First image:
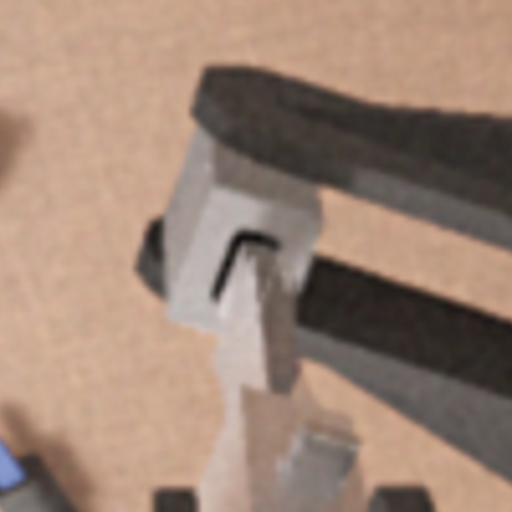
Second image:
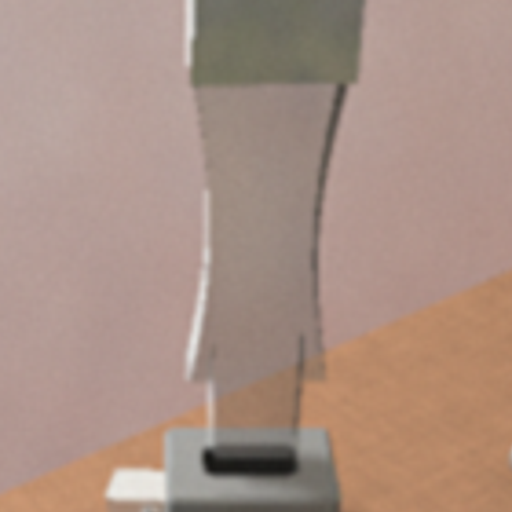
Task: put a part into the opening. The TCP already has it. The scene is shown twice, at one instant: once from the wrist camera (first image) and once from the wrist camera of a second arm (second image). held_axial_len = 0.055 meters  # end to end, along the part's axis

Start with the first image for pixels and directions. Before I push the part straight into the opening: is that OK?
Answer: Yes. It's lined up and straight, so slide it straight in.
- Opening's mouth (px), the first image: (245, 270)
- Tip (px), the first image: (250, 278)
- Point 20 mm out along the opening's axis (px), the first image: (255, 372)
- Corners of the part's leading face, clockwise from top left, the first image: (244, 238), (282, 250), (255, 317), (217, 306)
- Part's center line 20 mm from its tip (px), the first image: (261, 382)
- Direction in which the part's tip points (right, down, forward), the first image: [-0.01, -0.50, 0.87]
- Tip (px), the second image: (252, 445)
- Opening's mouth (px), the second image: (250, 460)
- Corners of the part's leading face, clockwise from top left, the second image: (209, 433), (293, 432), (297, 457), (210, 458)
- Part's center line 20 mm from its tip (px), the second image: (262, 228)
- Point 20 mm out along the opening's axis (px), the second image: (259, 248)
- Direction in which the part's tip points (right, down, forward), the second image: [0.00, 0.82, 0.58]
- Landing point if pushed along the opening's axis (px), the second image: (252, 462)
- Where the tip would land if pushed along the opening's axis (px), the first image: (249, 270)
